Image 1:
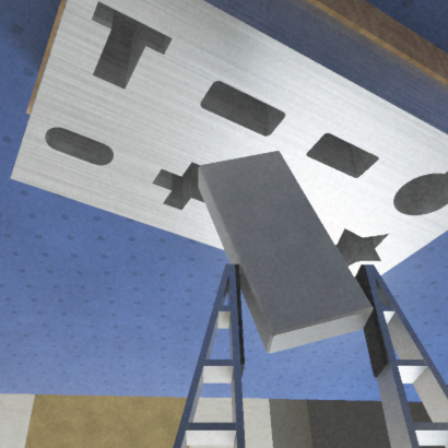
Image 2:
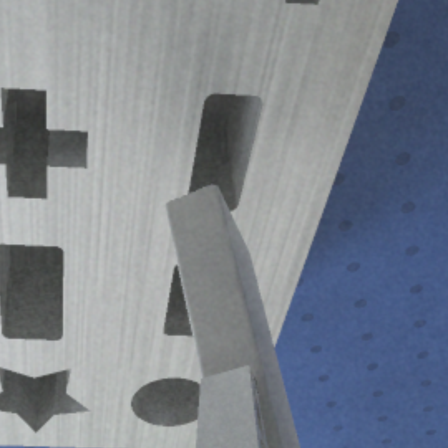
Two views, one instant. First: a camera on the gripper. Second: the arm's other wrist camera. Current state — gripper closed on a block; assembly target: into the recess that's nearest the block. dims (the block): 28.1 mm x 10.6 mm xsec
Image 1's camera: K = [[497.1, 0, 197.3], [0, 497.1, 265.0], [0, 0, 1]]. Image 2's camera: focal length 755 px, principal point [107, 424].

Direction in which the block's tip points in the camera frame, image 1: [-0.28, -0.76, 0.58]
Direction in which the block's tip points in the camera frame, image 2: [-0.15, -0.92, 0.37]
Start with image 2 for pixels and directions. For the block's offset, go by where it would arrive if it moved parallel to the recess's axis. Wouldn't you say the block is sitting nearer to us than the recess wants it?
Yes
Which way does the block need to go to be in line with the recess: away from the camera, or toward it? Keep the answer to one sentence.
It needs to go away from the camera.
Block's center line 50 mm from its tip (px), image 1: [297, 287]
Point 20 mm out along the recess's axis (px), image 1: [246, 148]
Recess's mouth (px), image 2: [222, 156]
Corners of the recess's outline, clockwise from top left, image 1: [215, 78], [288, 113], [268, 138], [197, 106]
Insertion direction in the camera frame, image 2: [0.00, -0.81, 0.58]
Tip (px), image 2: [209, 229]
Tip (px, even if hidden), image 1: [238, 168]
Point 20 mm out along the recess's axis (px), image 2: [230, 214]
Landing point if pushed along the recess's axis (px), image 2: [200, 154]
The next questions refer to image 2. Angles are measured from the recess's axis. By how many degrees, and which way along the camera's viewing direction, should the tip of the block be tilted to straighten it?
15° away from the camera
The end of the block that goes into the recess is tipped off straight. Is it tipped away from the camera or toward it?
toward
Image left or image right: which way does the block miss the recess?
Image left
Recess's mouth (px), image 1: [243, 110]
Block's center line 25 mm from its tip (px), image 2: [235, 336]
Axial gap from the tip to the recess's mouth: 25 mm
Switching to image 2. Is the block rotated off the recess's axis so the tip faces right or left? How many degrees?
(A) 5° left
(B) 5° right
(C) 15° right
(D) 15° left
A
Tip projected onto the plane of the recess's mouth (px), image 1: [235, 119]
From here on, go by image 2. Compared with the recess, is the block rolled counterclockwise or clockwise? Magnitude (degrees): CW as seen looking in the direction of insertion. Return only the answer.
Counterclockwise, 28°
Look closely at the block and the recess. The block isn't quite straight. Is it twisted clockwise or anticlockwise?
anticlockwise
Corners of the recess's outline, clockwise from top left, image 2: [205, 93], [264, 96], [236, 212], [185, 209]
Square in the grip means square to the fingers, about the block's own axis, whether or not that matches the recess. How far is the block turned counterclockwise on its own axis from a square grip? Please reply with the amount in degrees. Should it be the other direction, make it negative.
0
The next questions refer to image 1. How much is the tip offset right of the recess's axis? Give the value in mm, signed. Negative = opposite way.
-3
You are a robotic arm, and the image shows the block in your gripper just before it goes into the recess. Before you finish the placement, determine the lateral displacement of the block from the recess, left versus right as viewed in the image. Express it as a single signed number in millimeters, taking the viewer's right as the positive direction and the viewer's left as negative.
-3 mm
